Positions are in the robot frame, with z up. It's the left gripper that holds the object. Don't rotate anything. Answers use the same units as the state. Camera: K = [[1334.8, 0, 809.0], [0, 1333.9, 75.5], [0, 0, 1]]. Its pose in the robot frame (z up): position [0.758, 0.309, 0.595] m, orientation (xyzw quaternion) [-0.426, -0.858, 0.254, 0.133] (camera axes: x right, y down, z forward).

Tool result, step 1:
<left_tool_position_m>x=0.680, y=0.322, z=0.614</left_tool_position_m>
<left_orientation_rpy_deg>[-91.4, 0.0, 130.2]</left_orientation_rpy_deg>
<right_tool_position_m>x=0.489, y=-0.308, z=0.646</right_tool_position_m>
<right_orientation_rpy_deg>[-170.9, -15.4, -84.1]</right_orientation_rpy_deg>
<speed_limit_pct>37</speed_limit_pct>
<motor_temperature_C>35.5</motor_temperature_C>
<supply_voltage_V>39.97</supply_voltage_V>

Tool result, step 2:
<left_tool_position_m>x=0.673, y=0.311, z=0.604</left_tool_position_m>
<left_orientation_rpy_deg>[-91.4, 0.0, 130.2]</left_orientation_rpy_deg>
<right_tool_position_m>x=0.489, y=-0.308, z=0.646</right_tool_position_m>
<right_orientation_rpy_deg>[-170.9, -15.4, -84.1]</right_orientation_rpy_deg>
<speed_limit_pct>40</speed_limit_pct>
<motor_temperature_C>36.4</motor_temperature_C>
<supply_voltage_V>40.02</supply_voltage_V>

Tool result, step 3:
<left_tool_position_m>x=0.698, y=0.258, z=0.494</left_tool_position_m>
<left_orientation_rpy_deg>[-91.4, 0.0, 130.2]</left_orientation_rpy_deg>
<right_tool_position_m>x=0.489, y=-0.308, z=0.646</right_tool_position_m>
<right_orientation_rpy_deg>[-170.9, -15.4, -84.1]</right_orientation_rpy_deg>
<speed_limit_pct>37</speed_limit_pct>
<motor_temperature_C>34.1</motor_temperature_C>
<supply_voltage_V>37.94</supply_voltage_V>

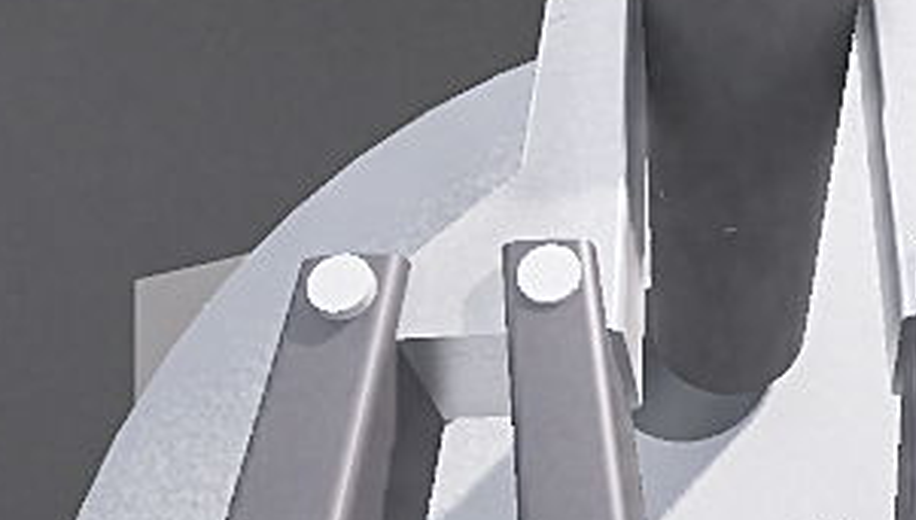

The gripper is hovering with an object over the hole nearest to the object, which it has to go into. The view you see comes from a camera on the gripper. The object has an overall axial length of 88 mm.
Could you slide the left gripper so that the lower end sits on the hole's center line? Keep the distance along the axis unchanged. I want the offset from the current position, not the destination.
x=0.006, y=-0.003, z=0.000
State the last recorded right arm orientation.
[-170.9, -15.4, -84.1]
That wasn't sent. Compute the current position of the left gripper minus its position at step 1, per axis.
x=0.018, y=-0.064, z=-0.120
